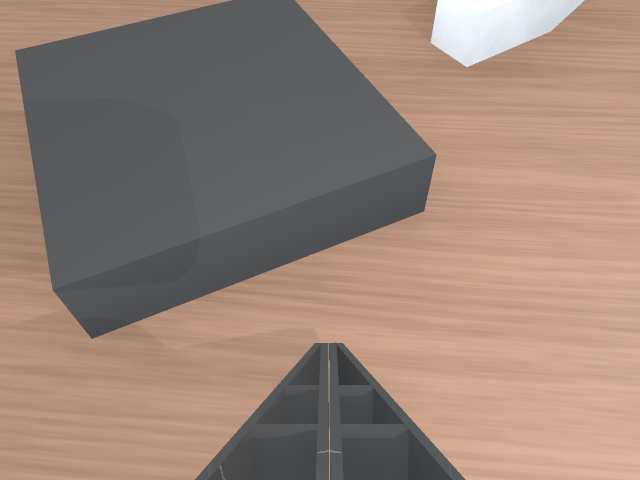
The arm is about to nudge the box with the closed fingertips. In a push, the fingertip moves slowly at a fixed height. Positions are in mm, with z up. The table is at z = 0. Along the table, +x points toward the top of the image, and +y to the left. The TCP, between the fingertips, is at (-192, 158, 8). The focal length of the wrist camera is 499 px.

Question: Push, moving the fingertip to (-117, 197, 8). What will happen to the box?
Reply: It slides along with almost no turn.

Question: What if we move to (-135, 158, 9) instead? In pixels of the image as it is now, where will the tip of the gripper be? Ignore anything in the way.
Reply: (326, 202)
